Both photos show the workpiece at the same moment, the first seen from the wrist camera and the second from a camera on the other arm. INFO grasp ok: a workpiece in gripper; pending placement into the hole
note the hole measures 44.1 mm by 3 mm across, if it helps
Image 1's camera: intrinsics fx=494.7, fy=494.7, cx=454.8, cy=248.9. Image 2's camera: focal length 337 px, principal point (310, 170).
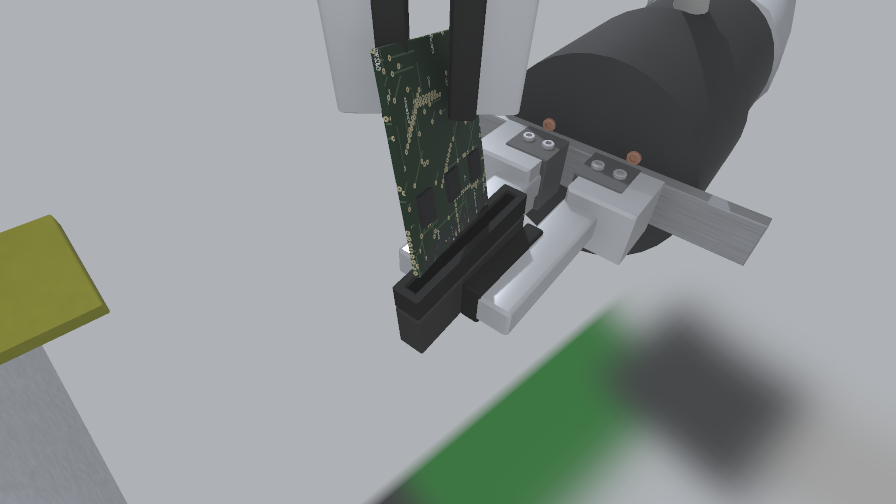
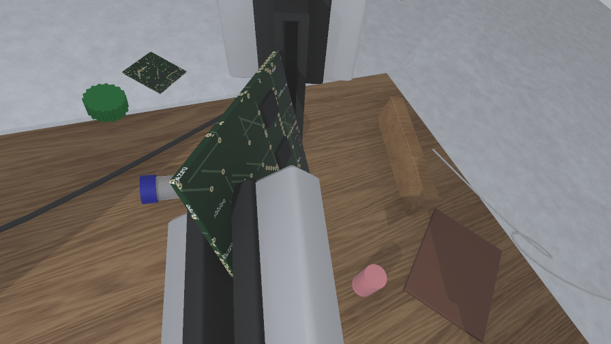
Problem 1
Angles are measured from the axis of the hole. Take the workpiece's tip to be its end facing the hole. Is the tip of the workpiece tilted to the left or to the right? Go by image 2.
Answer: The tip is tilted to the right.

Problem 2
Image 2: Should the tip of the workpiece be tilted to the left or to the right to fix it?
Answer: The tip should be tilted to the left.

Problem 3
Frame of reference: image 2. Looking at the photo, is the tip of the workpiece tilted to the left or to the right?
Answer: To the right.

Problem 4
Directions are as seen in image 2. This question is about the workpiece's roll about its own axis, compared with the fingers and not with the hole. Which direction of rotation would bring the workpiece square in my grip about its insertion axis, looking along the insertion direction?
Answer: Counterclockwise

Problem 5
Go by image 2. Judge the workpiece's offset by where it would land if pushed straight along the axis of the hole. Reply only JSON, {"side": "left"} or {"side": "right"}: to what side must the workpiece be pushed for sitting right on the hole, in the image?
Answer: {"side": "left"}

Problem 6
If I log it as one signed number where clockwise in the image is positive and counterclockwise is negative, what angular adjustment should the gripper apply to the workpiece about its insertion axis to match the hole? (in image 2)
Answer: 16°

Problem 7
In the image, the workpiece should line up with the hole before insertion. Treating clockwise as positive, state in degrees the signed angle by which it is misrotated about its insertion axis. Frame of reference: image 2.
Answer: -16°

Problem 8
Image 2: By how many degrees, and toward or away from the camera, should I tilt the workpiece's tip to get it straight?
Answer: 12 degrees, toward the camera.

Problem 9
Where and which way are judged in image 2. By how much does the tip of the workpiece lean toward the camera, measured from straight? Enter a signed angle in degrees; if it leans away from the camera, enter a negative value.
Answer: -12°

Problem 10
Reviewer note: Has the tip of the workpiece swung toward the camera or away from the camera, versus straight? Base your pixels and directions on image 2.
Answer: The tip has swung 12° away from the camera.

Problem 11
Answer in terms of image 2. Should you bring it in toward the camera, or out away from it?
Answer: In toward the camera
